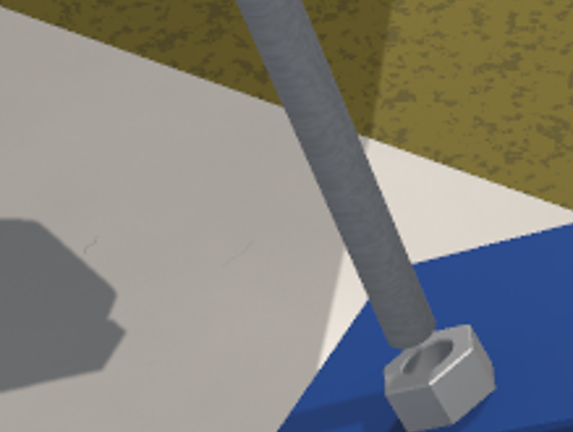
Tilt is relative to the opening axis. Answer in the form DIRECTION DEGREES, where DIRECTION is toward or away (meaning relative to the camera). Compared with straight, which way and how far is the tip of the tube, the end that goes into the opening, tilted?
away 15
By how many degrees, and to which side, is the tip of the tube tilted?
6° to the left
